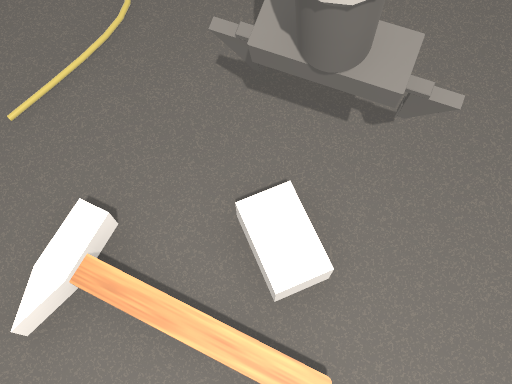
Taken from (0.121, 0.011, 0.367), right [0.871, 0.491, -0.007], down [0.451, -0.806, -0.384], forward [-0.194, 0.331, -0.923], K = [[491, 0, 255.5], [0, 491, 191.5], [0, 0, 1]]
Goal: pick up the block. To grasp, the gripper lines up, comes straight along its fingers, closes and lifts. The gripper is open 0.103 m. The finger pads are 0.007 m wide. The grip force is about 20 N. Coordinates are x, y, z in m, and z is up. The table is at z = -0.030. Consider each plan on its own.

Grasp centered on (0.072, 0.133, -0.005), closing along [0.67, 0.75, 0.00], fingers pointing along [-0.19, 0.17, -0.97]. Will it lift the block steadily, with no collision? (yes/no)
yes

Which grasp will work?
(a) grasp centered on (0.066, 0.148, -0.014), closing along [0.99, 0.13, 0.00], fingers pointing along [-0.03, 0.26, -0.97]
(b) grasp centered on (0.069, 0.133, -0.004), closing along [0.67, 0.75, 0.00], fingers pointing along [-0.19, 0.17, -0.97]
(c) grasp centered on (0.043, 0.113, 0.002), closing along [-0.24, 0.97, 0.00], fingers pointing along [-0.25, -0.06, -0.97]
(b)

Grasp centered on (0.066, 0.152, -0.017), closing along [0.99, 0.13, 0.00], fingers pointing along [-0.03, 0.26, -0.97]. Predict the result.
It slips out as the fingers close.

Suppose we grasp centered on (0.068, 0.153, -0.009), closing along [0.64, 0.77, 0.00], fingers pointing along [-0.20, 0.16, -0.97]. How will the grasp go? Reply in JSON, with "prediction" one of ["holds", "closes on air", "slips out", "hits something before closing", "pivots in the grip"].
{"prediction": "holds"}

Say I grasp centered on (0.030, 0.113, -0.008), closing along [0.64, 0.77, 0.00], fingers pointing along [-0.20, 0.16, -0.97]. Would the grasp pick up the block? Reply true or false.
false

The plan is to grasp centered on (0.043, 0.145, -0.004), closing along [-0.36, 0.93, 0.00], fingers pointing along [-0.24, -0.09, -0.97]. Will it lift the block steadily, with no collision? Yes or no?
No

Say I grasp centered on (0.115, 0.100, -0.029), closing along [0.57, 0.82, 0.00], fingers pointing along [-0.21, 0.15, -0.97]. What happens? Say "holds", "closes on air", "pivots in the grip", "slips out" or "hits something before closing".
hits something before closing

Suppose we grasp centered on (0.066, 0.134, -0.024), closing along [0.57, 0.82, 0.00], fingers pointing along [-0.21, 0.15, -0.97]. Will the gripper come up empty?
No.
